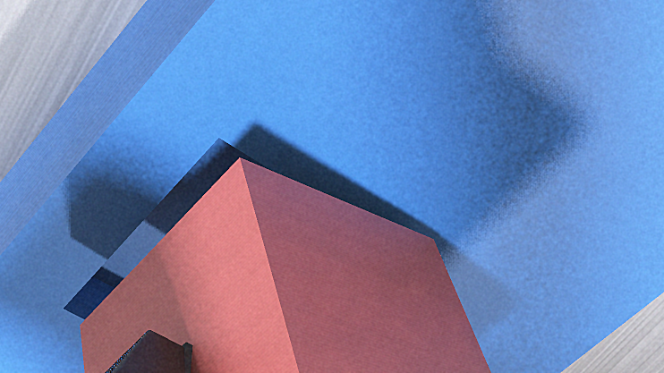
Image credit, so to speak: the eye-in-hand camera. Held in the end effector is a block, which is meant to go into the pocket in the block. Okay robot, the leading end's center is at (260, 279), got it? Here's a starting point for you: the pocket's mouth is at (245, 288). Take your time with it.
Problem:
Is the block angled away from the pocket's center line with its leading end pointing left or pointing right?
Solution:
Left
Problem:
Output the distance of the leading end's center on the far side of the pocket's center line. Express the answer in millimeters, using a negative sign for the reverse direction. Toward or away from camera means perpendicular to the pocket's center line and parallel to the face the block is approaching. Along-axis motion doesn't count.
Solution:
-6
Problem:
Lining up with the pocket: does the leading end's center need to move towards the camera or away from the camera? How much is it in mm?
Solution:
Away, 6 mm
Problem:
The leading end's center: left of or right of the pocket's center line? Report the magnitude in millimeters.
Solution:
Right, 2 mm
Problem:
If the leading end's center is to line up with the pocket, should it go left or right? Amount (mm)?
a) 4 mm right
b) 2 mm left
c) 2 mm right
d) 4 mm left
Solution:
b
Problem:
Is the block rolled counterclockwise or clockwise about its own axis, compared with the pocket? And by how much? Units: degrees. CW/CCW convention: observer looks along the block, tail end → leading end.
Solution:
0°
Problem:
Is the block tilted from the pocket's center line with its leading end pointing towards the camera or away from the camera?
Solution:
Towards
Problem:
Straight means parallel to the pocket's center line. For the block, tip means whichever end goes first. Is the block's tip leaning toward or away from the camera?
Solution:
It's leaning toward the camera.
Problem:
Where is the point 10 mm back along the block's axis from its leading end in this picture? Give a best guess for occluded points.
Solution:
(282, 364)
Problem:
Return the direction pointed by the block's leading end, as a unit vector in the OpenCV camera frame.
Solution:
[-0.24, -0.67, 0.70]
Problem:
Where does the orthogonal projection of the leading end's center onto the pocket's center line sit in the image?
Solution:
(245, 321)
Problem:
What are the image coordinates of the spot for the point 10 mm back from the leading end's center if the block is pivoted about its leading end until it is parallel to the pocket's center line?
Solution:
(262, 354)
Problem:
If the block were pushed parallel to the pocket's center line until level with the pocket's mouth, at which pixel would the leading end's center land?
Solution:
(259, 246)
